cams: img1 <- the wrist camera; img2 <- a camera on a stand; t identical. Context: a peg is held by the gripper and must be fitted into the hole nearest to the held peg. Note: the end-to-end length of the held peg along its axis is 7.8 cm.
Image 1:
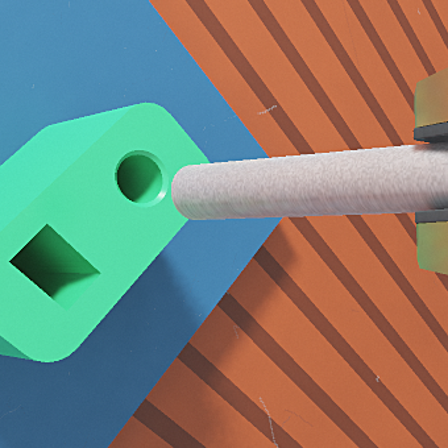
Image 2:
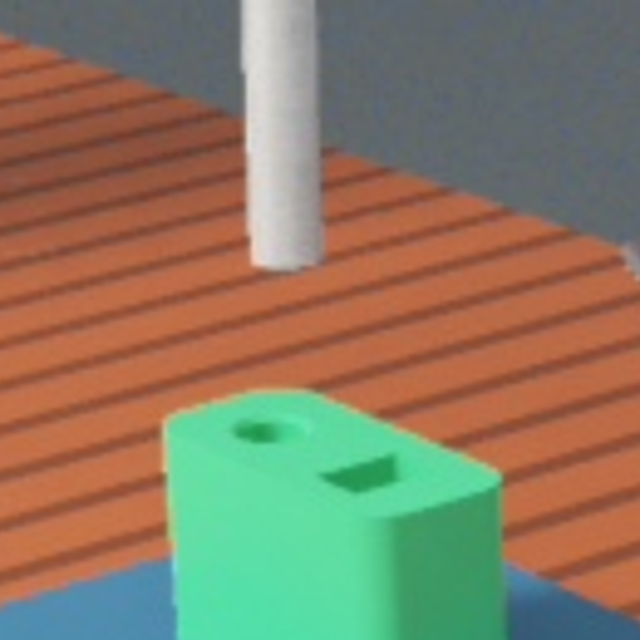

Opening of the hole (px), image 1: (142, 178)
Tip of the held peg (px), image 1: (194, 192)
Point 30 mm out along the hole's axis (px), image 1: (222, 168)
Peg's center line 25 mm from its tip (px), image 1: (287, 186)
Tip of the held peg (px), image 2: (286, 260)
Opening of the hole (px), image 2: (271, 428)
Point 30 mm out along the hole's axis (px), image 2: (260, 241)
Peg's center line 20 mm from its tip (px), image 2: (282, 127)
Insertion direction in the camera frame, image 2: [0.02, 0.87, 0.50]
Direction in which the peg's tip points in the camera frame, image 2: [0.00, 0.91, 0.41]
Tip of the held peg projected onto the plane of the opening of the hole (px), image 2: (296, 442)
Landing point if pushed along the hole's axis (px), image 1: (117, 200)
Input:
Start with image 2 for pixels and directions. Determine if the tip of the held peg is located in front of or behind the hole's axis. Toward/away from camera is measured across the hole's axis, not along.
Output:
In front
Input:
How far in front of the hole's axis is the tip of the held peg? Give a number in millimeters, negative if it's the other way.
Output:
7.1
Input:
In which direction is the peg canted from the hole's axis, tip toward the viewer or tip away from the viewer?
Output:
Toward
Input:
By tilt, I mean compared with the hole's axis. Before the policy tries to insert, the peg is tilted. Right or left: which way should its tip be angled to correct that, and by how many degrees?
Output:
Right, 2 degrees
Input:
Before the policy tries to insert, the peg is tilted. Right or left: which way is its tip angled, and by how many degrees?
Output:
Left, 2 degrees
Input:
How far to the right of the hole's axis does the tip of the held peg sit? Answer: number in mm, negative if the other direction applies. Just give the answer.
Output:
3.9
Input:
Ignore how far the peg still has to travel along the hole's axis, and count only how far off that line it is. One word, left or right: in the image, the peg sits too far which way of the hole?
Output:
right
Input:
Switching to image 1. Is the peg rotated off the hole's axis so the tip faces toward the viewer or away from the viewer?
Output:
Toward
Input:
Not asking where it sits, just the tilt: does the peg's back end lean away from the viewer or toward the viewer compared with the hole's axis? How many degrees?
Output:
5° away
